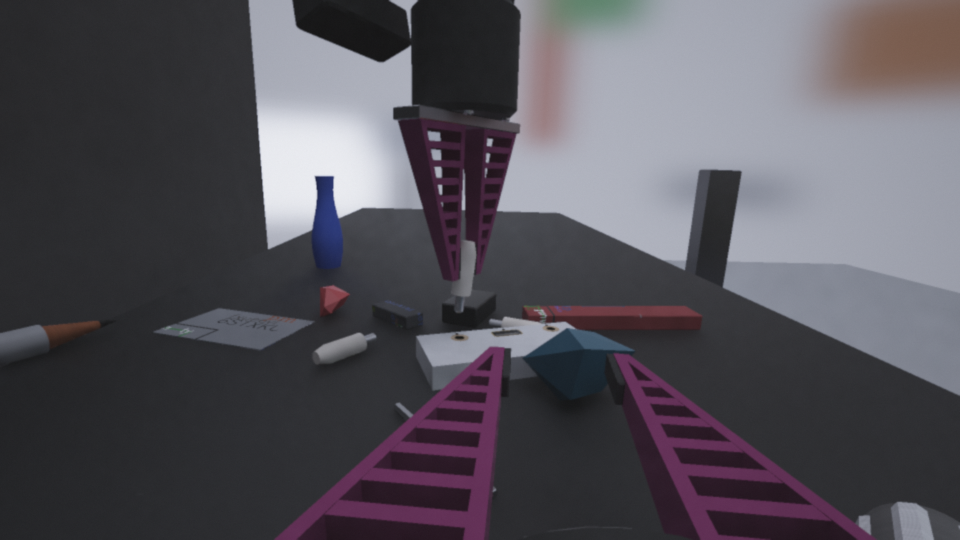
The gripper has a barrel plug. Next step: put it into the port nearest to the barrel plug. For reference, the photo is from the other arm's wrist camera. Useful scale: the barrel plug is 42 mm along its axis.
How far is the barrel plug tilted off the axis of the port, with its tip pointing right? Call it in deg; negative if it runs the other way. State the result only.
-6
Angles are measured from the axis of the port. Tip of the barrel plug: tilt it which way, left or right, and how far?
6° to the right
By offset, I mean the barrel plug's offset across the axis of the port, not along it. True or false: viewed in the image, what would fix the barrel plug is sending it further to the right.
True
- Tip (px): (458, 311)
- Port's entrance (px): (459, 337)
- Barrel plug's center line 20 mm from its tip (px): (462, 279)
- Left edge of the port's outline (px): (454, 337)
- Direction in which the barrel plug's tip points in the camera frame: [-0.14, 0.97, 0.17]
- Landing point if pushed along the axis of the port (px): (457, 338)
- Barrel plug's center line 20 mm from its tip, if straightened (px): (458, 279)
